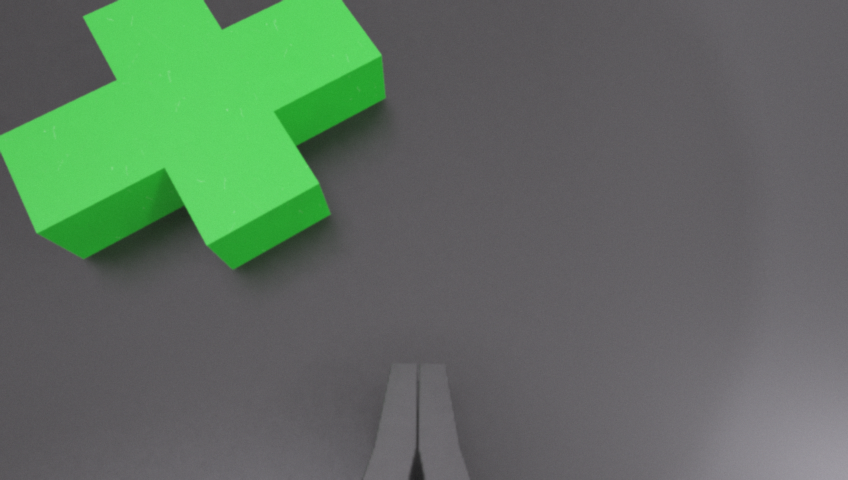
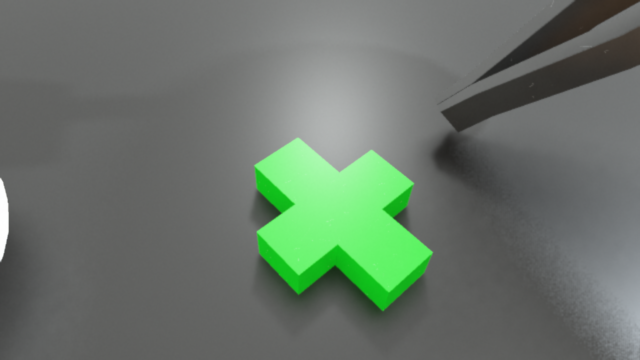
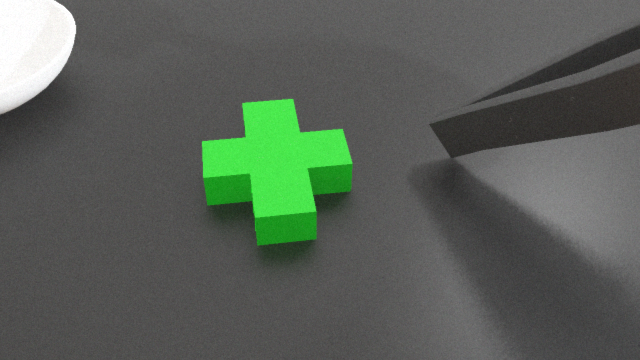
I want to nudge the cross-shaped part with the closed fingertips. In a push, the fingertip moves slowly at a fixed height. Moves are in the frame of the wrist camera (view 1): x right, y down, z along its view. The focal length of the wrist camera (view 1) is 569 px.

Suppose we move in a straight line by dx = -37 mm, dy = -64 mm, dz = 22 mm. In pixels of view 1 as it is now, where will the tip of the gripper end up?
(271, 125)

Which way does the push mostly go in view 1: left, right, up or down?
up

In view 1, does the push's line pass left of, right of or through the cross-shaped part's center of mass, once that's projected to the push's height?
Right of it

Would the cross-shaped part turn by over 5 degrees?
Yes.
